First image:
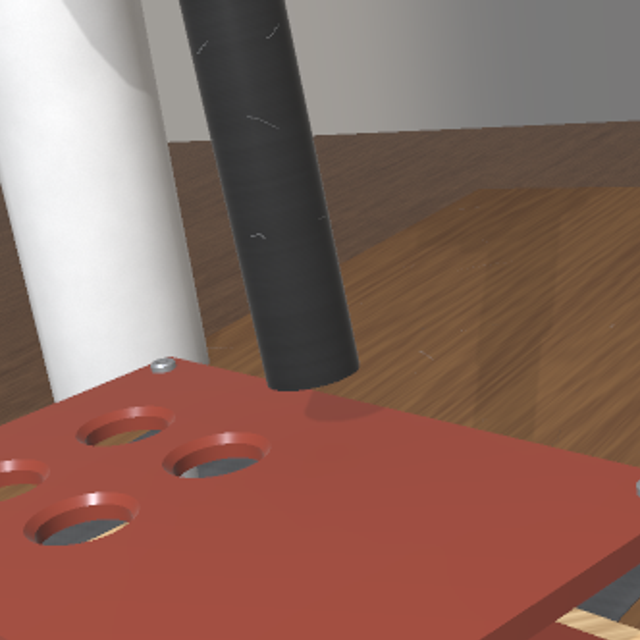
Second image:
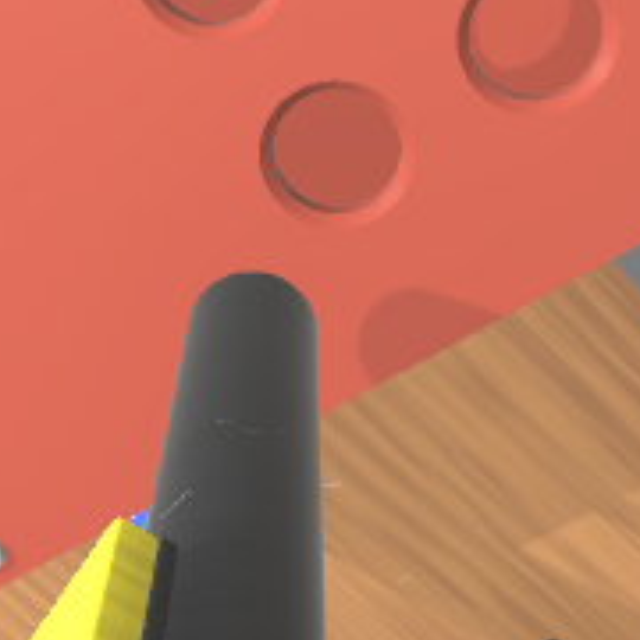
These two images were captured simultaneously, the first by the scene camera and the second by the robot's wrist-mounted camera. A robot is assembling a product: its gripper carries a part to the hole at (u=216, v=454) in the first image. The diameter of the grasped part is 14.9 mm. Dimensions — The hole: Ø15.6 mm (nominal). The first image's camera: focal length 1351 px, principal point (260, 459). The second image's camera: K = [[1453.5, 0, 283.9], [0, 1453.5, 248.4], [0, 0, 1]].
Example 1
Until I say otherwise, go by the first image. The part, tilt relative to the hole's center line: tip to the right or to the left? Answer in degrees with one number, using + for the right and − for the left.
+3
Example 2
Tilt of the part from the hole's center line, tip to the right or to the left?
right
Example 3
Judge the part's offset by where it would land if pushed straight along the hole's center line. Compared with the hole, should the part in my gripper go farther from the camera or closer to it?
It should go farther from the camera.
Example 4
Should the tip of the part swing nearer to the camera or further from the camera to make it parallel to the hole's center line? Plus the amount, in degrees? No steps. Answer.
3 deg further
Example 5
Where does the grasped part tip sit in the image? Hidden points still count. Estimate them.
(313, 374)
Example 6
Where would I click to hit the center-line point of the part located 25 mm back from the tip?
(279, 219)
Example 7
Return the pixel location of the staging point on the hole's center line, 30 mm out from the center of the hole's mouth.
(182, 281)
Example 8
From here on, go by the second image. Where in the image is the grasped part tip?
(252, 332)
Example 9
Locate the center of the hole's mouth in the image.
(336, 156)
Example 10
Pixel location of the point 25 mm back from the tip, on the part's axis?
(244, 426)
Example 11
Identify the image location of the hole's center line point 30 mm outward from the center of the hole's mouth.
(323, 245)
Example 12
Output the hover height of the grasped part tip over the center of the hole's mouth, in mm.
13
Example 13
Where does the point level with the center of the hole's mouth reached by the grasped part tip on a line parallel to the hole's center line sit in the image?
(262, 288)
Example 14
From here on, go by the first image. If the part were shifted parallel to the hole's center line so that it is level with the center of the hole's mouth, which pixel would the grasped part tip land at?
(326, 452)
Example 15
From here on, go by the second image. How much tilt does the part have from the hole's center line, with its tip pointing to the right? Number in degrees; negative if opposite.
-3
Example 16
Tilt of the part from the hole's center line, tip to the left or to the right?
left
